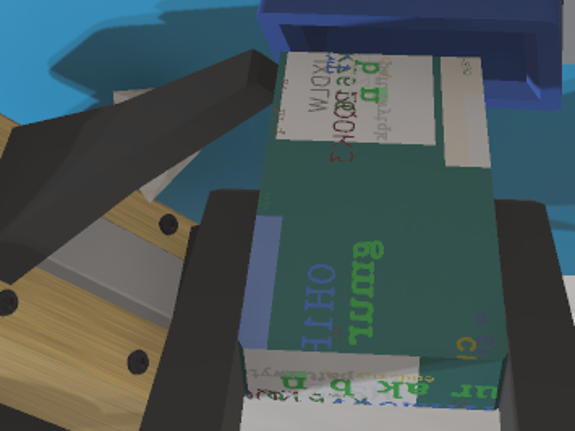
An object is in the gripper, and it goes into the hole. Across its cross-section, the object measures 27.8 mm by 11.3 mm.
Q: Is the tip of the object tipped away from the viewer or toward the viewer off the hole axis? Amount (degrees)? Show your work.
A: If it were straight, the object would be seen about 63° from end-on
It's seen about 46° from end-on
Its rear end leans 63 - 46 = 17° toward the viewer, so its tip points away from the viewer
Answer: away, 17 degrees
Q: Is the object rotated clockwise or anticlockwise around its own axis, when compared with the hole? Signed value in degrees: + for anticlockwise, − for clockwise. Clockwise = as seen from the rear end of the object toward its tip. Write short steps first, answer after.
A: Across its tip, its midline runs from (286, 77) to (472, 83)
Matched to the hole, that would run from (288, 87) to (472, 72)
So it's rolled about 9° clockwise
Answer: -9
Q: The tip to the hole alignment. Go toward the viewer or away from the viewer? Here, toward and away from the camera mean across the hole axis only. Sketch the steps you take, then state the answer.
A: Tip at (379, 80), hole at (412, 63)
Gap along the axis ≈ 3.0 mm
Pushed straight in, it lands at (382, 61)
Its miss has a component of 2.6 px away from the viewer
Scale that way ≈ 3.35 px/mm
Offset = 2.6 / 3.35 = 0.8 mm
Answer: toward
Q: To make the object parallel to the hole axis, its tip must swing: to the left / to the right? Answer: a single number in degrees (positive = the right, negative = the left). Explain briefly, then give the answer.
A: Tip at (379, 80)
30 mm back along its center line: (374, 265)
If it were straight, that would be at (347, 296)
The difference has a component of 23.0 px to the right
At about 8.32 px/mm, that's 23.0 / 8.32 = 2.8 mm
Its rear end leans asin(2.8 / 30) = 5° that way, so its tip points to the left
Answer: 5
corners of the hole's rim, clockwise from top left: (295, 32), (521, 40), (526, 94), (317, 83)
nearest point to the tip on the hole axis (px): (410, 82)
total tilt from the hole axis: 18 degrees
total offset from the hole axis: 4.4 mm
